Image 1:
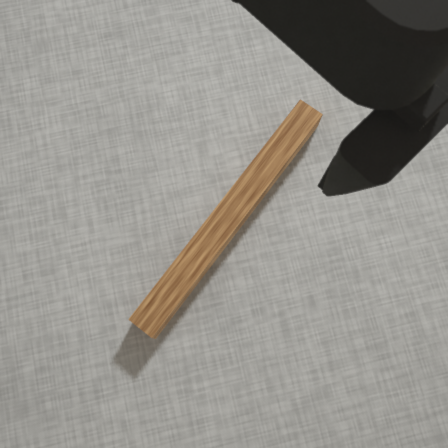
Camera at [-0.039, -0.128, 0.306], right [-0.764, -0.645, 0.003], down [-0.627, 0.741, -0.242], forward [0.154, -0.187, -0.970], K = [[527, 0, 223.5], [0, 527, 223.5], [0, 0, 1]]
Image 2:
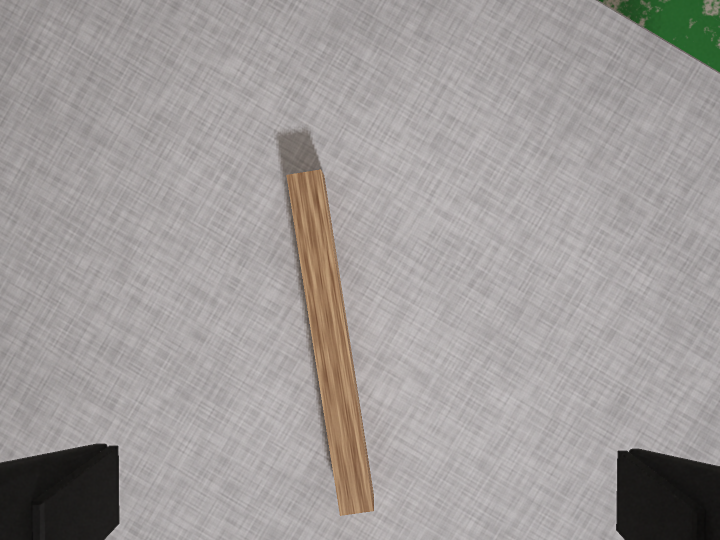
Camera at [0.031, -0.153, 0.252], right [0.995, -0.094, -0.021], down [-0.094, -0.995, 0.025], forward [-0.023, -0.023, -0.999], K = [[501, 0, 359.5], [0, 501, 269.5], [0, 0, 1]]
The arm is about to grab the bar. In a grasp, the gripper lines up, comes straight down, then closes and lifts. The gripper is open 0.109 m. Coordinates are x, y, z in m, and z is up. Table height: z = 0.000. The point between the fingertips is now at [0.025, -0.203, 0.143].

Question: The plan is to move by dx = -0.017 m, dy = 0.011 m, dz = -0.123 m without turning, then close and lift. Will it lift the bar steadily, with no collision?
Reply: No
